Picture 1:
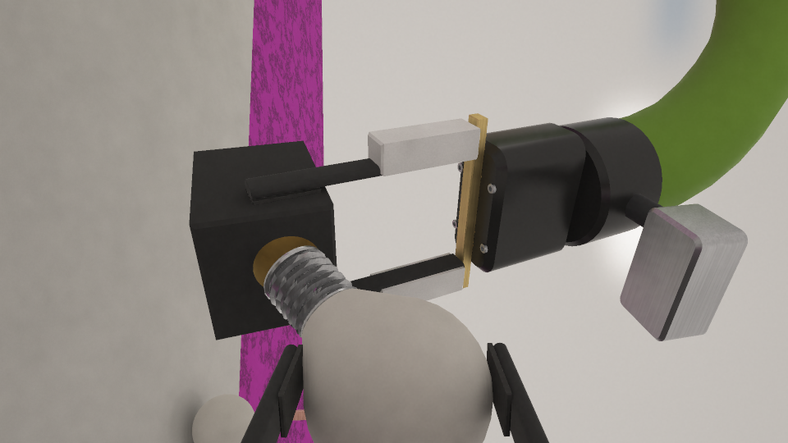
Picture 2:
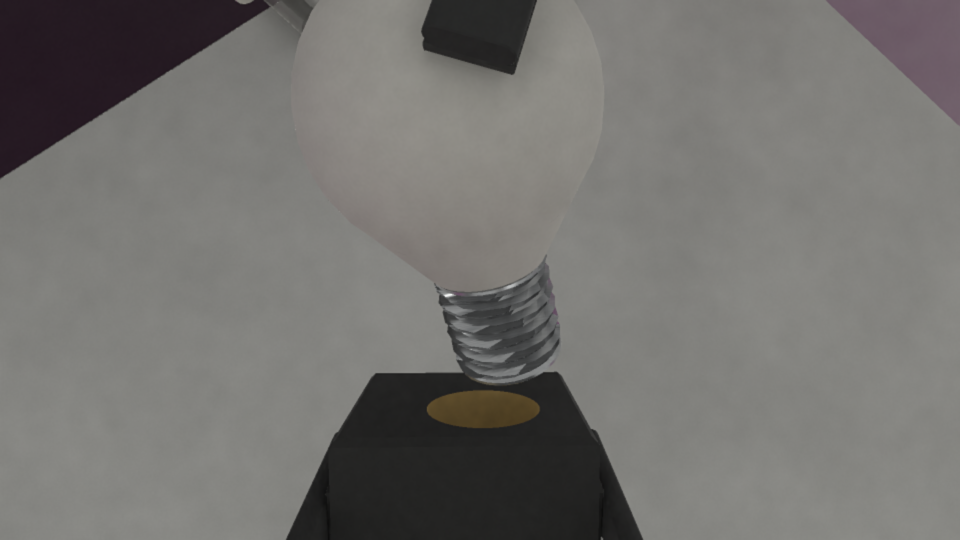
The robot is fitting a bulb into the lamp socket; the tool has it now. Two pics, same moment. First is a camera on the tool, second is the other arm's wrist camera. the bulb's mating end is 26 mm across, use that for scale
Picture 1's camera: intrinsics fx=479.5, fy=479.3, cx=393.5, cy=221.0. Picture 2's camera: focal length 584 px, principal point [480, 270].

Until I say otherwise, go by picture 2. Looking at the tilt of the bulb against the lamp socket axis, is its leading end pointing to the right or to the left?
right

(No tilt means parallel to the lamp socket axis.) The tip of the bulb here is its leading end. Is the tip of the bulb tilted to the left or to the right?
The tip is tilted to the right.

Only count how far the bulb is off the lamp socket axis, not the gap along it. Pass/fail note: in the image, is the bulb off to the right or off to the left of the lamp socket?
Off to the right

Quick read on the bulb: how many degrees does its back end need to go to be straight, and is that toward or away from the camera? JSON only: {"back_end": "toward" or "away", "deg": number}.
{"back_end": "away", "deg": 24}

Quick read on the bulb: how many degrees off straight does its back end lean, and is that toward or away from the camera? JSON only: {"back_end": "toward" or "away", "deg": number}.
{"back_end": "toward", "deg": 24}

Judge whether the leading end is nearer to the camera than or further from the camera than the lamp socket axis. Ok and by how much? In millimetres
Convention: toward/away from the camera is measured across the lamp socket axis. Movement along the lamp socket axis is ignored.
0 mm
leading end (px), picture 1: [292, 271]
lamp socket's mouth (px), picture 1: [288, 265]
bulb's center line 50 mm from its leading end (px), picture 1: [378, 368]
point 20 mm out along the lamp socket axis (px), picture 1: [295, 295]
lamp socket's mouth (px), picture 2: [483, 407]
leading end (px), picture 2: [510, 351]
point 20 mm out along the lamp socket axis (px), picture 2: [482, 326]
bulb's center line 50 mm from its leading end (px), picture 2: [461, 154]
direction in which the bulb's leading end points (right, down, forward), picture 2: [0.22, 0.85, 0.48]
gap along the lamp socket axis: 14 mm
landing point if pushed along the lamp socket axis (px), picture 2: [510, 407]
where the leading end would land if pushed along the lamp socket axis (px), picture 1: [287, 251]

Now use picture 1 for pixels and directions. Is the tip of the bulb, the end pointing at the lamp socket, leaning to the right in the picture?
No

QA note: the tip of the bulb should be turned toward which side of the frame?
Right
